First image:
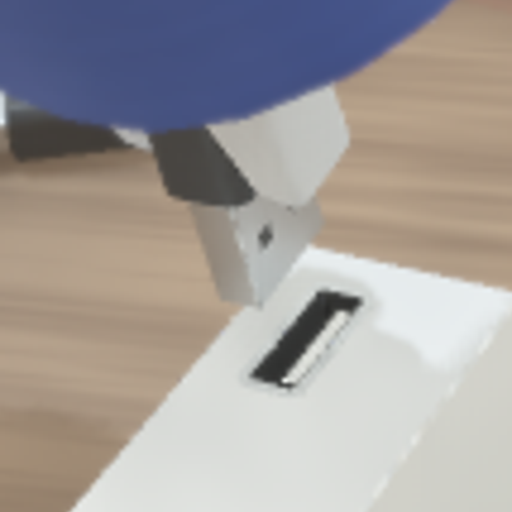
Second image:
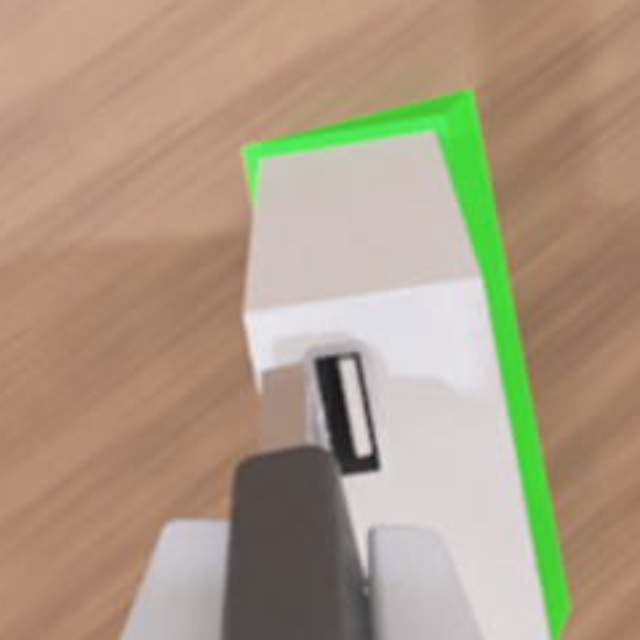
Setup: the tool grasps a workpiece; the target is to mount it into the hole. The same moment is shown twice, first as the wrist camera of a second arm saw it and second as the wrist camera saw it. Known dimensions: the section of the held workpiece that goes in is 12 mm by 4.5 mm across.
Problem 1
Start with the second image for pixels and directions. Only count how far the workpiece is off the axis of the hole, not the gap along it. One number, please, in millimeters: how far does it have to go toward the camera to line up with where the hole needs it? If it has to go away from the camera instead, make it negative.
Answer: -2 mm

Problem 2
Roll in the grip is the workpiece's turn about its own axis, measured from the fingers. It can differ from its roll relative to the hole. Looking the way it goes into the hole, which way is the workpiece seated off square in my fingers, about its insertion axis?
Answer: Counterclockwise

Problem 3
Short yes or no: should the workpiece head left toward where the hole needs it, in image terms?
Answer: No

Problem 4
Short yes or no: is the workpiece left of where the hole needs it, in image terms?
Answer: Yes

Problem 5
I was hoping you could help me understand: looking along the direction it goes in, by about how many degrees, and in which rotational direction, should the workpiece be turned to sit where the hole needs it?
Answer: 3.1° clockwise

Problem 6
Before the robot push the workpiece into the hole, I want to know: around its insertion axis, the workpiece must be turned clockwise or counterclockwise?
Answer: Clockwise
